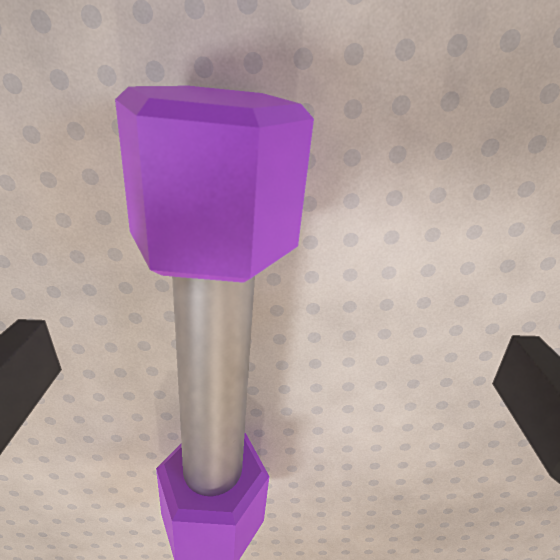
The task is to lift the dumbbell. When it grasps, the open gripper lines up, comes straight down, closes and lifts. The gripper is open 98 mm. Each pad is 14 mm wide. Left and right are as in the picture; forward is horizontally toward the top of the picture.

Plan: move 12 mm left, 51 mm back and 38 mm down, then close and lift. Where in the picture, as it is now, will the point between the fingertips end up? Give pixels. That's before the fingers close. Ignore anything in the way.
(247, 391)

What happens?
It's held firmly, and lifts cleanly.
